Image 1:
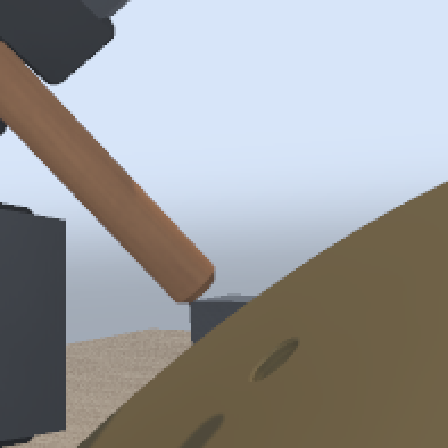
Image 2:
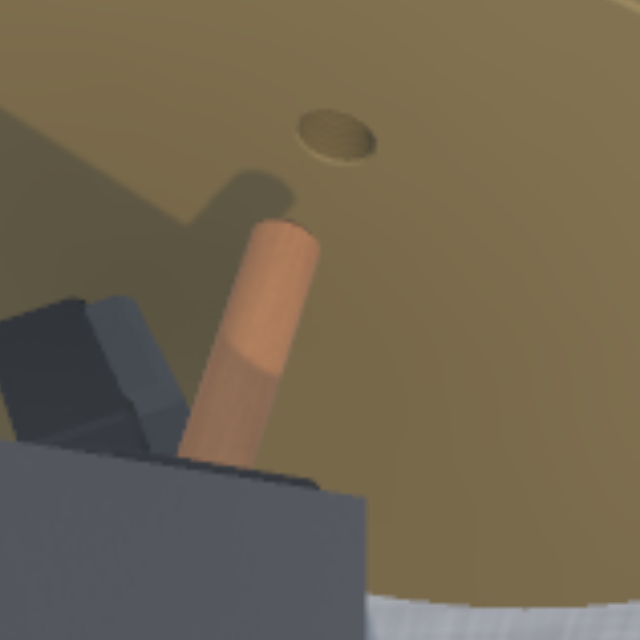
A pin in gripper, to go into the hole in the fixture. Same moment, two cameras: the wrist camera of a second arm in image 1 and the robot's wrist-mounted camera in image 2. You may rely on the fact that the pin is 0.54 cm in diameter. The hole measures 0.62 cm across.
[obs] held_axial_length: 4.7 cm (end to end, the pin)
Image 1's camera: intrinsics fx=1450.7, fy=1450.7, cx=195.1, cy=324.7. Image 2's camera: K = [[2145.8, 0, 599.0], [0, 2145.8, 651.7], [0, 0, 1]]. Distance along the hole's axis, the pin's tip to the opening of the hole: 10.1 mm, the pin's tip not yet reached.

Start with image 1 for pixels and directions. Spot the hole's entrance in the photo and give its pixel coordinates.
(273, 359)
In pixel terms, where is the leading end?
(201, 290)
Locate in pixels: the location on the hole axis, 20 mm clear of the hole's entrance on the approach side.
(146, 213)
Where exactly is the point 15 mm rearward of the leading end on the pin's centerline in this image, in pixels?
(99, 183)
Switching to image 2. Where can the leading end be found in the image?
(288, 234)
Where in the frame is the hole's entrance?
(335, 138)
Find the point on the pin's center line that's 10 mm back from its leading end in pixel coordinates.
(254, 339)
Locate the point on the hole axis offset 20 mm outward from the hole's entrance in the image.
(281, 346)
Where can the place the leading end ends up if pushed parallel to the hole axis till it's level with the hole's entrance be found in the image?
(316, 131)
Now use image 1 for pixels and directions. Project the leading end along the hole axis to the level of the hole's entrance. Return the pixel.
(264, 363)
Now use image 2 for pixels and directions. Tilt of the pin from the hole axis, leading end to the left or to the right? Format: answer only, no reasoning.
Right
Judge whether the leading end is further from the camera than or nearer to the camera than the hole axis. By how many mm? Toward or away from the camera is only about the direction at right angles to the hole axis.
0 mm
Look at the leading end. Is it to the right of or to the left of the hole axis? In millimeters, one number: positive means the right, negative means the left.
-2
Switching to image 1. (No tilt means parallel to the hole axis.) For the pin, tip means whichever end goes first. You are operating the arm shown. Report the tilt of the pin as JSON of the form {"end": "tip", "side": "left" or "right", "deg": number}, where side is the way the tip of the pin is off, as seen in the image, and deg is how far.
{"end": "tip", "side": "right", "deg": 2}
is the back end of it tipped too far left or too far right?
left
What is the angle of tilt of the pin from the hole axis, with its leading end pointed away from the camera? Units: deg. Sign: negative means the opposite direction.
-1
